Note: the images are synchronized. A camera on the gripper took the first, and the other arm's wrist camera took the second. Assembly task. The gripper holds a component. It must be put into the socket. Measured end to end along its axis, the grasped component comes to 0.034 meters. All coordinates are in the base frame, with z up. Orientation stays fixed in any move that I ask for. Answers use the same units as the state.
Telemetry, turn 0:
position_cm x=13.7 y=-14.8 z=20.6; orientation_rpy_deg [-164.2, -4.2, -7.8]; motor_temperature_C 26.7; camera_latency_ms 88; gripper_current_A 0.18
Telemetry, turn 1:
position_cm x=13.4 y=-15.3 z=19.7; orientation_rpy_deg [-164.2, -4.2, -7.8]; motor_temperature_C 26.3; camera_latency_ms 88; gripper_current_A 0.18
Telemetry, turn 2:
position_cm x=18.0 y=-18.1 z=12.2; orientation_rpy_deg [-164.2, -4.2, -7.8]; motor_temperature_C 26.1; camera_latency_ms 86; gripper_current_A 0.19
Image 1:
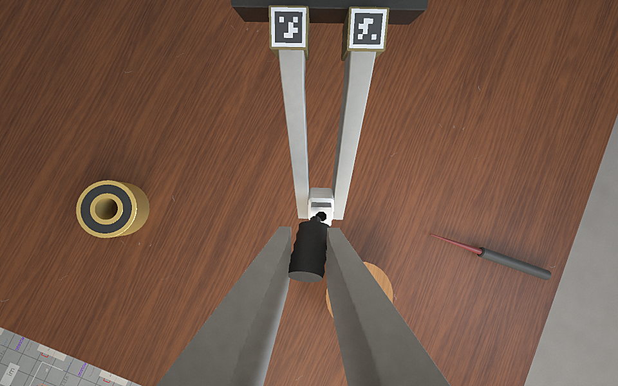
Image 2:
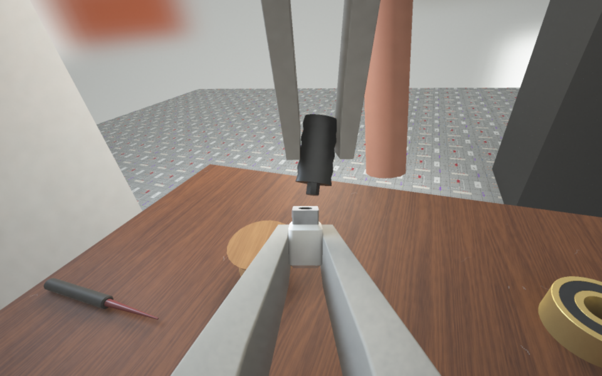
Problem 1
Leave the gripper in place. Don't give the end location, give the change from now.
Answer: x=0.0 y=0.0 z=0.0
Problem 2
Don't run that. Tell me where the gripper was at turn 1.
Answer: x=13.4 y=-15.3 z=19.7
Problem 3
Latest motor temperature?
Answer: 26.1 C
